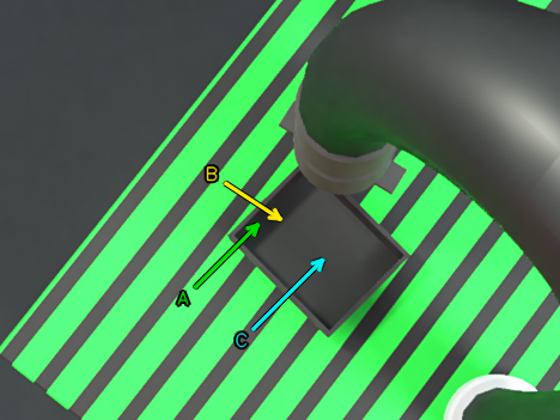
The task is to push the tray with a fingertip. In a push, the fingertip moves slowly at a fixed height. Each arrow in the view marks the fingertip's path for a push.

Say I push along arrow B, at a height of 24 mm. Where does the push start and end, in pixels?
From [225, 183] to [280, 218]

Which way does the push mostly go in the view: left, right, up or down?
right

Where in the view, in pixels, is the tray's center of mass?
[318, 248]

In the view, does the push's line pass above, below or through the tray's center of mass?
Through it

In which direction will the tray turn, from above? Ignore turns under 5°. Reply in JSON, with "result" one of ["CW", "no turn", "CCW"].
{"result": "no turn"}
